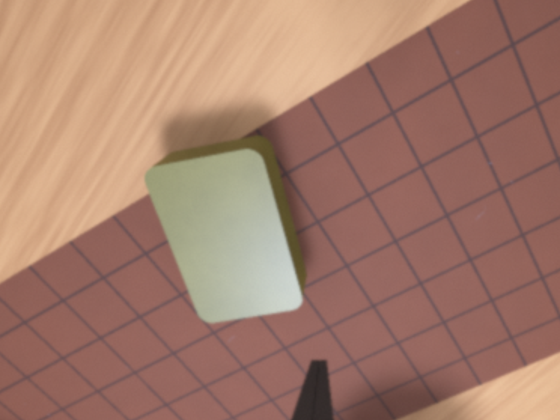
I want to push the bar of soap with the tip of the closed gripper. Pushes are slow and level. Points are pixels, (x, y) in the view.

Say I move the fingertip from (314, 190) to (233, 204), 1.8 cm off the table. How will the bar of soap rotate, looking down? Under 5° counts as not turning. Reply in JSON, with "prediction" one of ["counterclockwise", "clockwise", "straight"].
{"prediction": "counterclockwise"}
